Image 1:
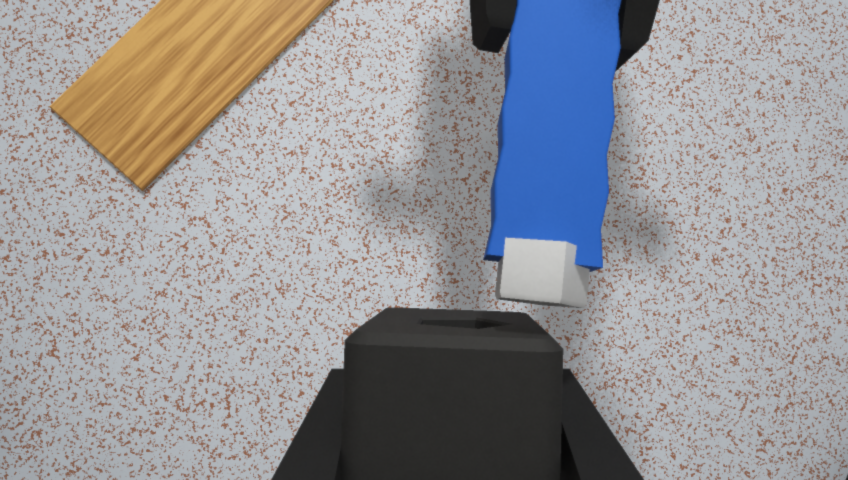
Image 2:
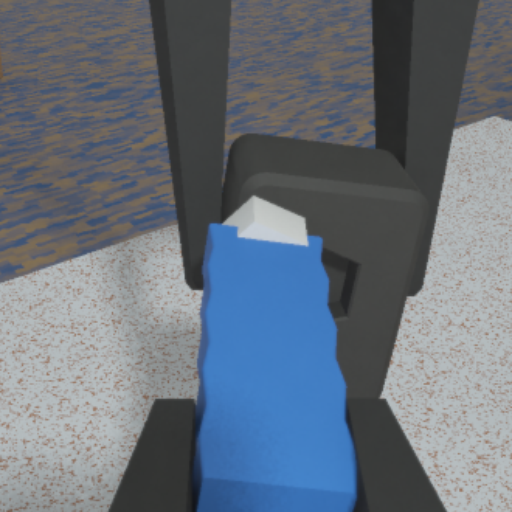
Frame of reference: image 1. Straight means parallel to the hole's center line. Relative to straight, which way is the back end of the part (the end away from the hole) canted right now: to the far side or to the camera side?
Far side

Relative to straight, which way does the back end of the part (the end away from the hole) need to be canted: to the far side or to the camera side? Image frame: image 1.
Camera side

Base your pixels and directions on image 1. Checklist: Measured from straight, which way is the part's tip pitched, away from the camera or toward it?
The tip is pitched 7° toward the camera.

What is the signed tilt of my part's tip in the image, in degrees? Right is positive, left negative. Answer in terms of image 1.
-4°

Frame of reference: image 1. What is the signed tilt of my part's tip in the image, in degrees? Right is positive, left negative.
-4°

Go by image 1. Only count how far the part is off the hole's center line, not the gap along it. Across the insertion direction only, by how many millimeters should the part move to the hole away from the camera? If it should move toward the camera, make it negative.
+10.5 mm

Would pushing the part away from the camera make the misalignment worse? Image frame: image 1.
No

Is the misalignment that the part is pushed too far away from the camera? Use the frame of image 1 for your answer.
No

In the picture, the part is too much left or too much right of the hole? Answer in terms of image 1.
Too much right
